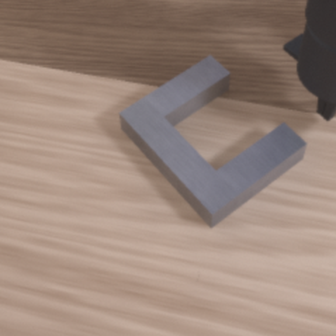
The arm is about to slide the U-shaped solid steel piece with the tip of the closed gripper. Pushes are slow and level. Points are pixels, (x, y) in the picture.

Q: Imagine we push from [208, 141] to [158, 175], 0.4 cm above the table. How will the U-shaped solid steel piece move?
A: It slides along with almost no turn.
